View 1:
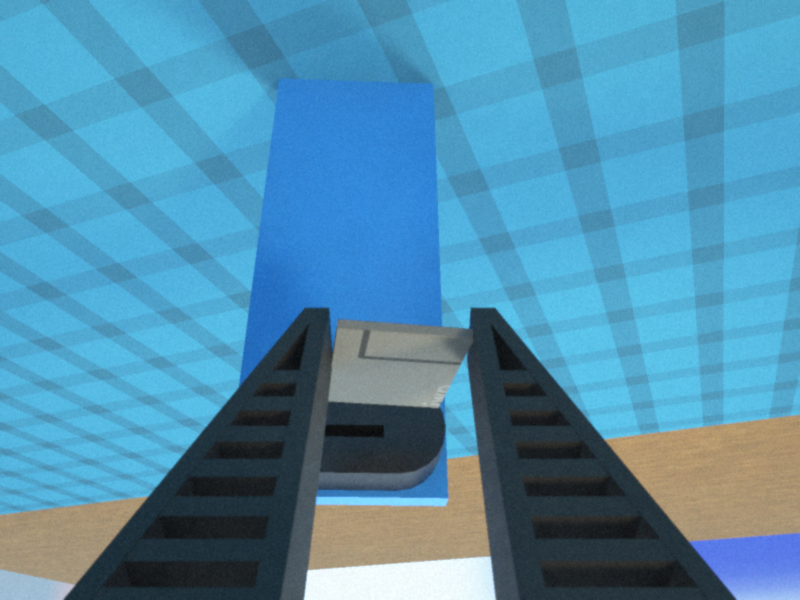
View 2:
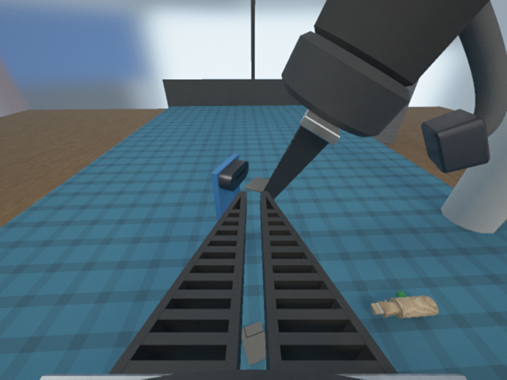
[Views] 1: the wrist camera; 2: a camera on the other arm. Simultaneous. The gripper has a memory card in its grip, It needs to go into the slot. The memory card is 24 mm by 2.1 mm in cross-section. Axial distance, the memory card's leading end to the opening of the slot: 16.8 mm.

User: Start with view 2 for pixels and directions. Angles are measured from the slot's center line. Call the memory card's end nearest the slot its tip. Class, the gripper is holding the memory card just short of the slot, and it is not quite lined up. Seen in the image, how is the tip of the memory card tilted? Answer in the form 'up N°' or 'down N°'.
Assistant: up 3°

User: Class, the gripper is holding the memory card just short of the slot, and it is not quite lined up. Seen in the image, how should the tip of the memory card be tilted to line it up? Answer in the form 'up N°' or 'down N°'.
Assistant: down 3°

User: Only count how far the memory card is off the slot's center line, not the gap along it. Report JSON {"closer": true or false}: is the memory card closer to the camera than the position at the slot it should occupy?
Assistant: {"closer": true}

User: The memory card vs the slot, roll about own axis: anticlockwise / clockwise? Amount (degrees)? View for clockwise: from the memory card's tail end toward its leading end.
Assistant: 0°

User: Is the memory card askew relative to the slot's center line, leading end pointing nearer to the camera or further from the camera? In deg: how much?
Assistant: Further, 5°

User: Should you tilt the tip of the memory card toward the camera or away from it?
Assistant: toward
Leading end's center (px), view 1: (382, 400)
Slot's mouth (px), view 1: (330, 430)
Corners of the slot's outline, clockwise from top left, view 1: (277, 423), (384, 425), (383, 437), (276, 435)
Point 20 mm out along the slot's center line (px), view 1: (326, 396)
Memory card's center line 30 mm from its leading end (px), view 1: (404, 334)
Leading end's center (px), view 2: (250, 182)
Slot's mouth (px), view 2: (240, 174)
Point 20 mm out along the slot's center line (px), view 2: (257, 177)
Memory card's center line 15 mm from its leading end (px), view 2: (263, 185)
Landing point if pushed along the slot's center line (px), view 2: (236, 179)
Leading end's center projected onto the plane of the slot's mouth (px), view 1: (381, 428)
